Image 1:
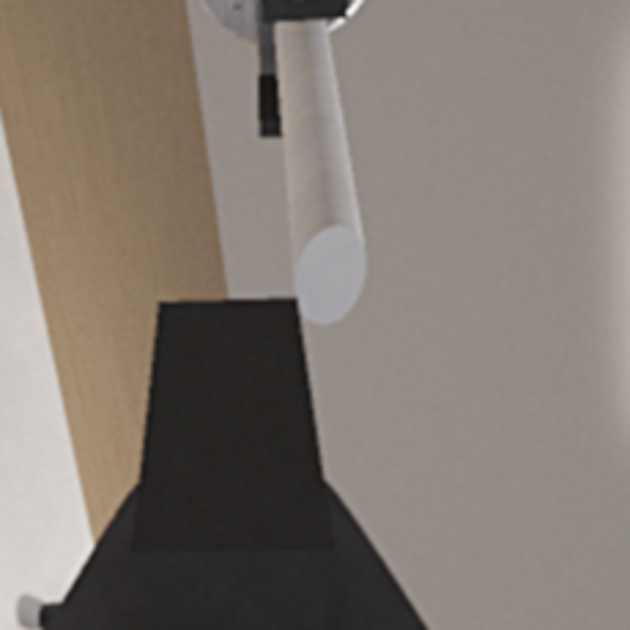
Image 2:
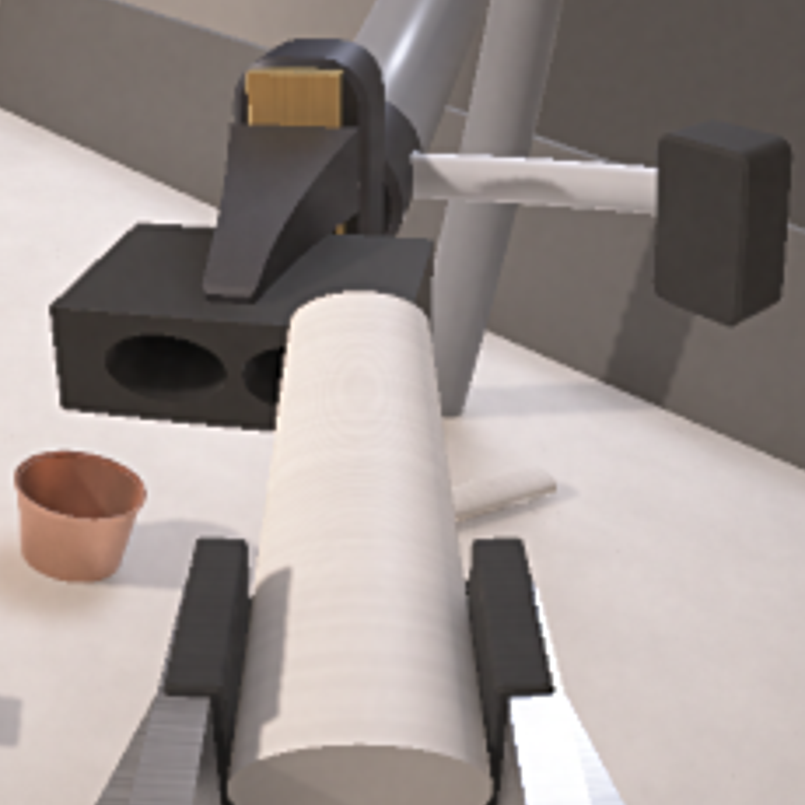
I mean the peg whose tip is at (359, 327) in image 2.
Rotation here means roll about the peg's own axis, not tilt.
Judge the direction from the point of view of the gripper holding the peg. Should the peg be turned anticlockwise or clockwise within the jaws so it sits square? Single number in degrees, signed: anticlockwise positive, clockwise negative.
0
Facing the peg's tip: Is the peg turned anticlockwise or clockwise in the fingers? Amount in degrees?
0 degrees
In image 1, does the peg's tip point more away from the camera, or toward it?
Toward
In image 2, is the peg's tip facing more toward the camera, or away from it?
Away
